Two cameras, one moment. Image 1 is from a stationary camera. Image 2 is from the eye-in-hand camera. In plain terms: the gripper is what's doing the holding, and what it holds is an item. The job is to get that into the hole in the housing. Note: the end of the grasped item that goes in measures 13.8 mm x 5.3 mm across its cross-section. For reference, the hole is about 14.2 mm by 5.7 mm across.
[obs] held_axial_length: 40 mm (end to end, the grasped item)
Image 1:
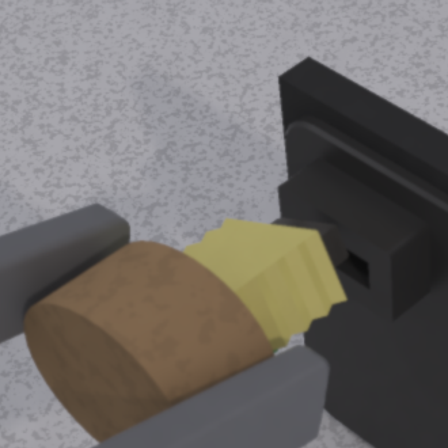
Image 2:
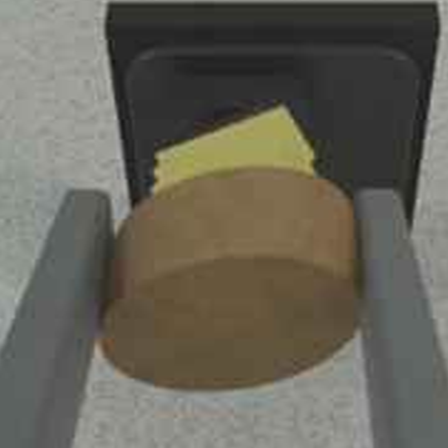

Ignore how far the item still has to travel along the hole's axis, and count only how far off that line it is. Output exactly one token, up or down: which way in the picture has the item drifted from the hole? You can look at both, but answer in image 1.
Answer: up
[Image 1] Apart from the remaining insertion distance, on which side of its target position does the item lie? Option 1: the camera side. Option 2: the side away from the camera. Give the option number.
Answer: 1
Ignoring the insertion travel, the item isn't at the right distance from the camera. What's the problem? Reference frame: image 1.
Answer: It's too close to the camera.
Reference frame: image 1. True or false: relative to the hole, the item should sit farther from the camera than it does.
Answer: True
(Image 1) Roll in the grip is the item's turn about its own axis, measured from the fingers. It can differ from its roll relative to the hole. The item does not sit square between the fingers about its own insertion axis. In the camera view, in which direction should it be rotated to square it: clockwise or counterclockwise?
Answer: Clockwise
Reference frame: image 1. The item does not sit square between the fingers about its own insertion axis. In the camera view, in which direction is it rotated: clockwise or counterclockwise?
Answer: Counterclockwise
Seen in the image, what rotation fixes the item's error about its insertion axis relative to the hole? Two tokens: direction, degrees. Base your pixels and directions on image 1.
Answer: clockwise 26.1
